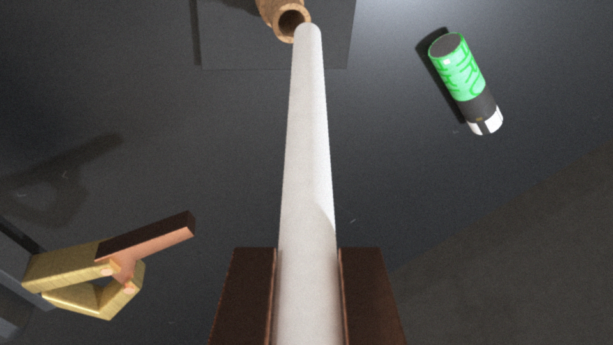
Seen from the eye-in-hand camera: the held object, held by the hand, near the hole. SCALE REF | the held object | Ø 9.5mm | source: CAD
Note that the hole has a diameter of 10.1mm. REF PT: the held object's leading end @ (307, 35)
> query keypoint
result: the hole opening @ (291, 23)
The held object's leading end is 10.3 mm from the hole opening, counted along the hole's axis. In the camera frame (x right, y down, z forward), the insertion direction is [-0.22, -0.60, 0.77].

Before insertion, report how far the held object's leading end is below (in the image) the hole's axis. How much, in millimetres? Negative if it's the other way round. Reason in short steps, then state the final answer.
Tip at (307, 35), hole at (291, 23)
Gap along the axis ≈ 10.3 mm
Pushed straight in, it lands at (301, 26)
Its miss has a component of 3.1 px toward the bottom of the picture
Scale that way ≈ 2.72 px/mm
Offset = 3.1 / 2.72 = 1.1 mm
Answer: +1.1
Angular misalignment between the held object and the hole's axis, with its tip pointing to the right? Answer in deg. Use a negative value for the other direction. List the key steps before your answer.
Tip at (307, 35)
50 mm back along its center line: (307, 104)
If it were straight, that would be at (350, 102)
The difference has a component of 42.0 px to the left
At about 3.77 px/mm, that's 42.0 / 3.77 = 11.1 mm
Its back end leans asin(11.1 / 50) = 13° that way, so its tip points to the right
Answer: +13
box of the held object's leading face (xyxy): [294, 22, 320, 48]
